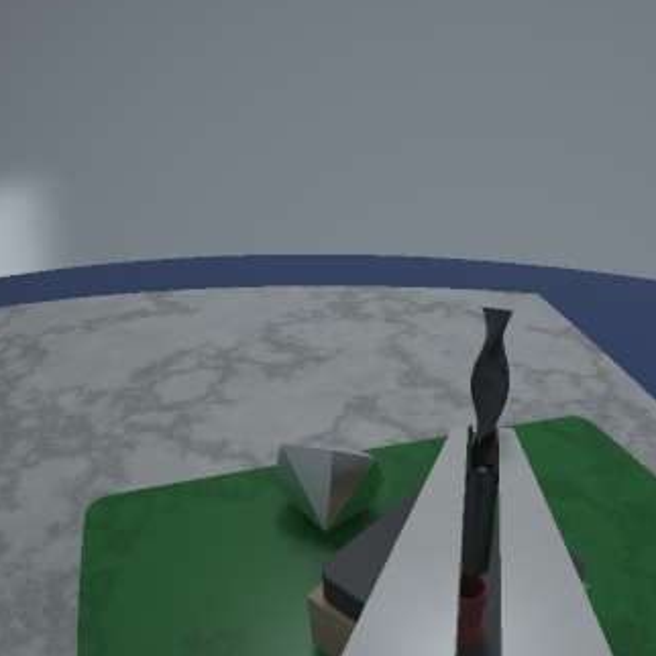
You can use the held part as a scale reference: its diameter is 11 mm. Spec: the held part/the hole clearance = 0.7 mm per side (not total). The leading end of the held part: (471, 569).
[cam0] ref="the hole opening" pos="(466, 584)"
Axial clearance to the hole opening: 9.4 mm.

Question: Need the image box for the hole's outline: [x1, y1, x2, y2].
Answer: [448, 571, 484, 598]
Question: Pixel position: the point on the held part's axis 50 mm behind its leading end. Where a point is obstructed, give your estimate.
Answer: (486, 415)
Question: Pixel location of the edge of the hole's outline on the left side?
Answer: (448, 581)
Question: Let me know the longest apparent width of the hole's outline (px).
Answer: 37 px
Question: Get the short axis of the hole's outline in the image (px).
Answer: 27 px
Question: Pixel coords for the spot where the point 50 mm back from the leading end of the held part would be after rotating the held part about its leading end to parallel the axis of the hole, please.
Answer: (497, 435)
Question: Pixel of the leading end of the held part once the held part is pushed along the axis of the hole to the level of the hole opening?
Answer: (467, 589)
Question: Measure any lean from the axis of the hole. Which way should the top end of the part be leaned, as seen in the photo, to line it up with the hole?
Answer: Right
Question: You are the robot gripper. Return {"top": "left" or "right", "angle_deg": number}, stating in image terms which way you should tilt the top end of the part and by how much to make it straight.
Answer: {"top": "right", "angle_deg": 5}
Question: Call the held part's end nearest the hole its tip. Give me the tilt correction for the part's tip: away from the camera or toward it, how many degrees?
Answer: Away from the camera, 15°
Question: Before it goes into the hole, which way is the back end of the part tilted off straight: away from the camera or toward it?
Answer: The back end is tilted 15° away from the camera.
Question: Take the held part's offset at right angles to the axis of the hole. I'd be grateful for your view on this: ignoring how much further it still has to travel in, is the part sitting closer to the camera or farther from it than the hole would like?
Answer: closer
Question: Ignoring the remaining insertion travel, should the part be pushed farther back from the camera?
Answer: Yes.
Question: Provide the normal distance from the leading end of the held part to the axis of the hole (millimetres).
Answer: 2.0 mm
